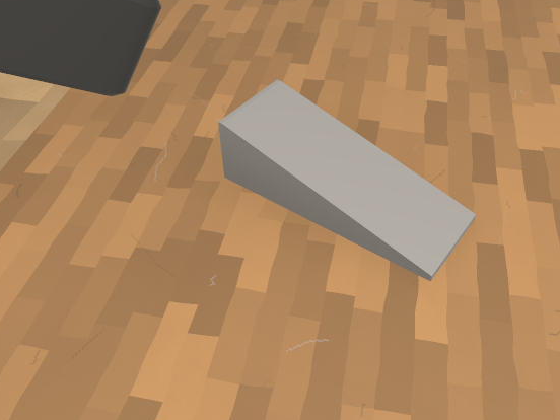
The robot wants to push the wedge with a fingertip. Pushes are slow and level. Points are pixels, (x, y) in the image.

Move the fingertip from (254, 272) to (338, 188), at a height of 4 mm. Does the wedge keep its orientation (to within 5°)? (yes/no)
no
